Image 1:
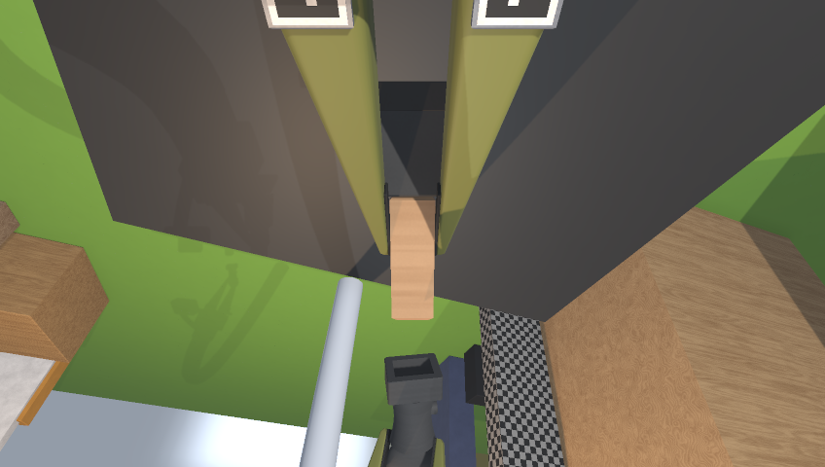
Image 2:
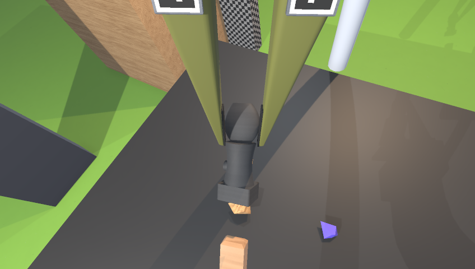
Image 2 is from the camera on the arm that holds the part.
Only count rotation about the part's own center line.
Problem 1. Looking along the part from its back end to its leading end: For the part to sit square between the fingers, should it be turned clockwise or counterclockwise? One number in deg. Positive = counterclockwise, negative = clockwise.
23.6

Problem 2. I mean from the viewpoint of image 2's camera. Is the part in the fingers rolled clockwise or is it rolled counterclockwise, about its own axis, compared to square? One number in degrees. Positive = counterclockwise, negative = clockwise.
-23.6

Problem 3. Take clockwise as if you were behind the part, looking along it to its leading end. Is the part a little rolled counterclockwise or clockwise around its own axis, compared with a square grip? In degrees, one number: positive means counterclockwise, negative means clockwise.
-23.6

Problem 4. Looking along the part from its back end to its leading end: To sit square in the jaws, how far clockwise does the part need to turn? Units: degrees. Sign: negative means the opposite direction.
-23.6
